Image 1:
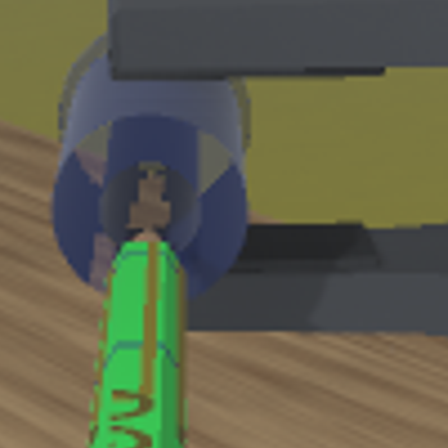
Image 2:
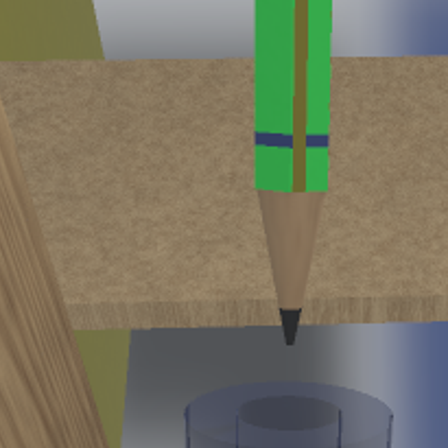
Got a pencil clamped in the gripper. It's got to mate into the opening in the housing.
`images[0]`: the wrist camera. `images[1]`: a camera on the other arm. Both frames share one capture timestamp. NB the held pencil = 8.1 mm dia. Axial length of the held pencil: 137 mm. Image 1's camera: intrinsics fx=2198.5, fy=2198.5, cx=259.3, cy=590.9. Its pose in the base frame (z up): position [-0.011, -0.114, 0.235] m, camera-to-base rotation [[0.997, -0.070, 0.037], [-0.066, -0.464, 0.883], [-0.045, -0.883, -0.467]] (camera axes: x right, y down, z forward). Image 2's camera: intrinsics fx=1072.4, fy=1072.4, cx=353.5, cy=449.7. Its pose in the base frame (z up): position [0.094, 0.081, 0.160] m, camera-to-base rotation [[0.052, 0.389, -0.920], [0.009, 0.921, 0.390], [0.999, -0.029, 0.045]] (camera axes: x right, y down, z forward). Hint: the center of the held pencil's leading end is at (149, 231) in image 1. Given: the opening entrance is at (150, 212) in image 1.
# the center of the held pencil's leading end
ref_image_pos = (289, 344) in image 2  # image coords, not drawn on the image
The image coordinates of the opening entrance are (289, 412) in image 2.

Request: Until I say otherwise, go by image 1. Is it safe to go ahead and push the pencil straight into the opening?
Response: Yes. It's lined up and straight, so guide it straight in.
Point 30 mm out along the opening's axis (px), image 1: (145, 295)
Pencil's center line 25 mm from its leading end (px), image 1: (145, 302)
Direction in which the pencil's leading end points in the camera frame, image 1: [-0.03, -0.43, 0.90]
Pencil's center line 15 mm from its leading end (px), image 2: (291, 196)
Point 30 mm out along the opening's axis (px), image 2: (292, 114)
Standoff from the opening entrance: 7 mm
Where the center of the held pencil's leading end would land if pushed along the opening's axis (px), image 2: (289, 412)
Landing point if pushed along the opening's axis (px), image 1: (150, 212)

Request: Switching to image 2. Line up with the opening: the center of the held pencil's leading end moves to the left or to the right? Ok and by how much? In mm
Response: 0 mm
